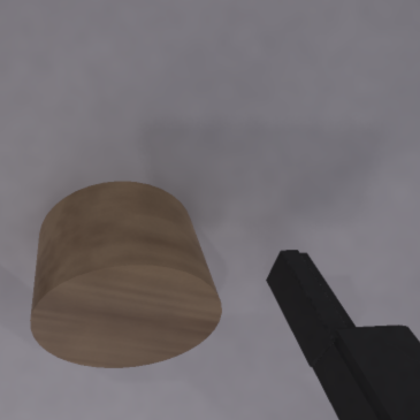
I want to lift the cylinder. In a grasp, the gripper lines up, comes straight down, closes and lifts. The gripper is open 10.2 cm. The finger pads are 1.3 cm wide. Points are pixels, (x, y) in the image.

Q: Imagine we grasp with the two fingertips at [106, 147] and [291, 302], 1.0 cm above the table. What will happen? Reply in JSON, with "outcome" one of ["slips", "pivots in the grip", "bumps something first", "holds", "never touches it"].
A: {"outcome": "slips"}
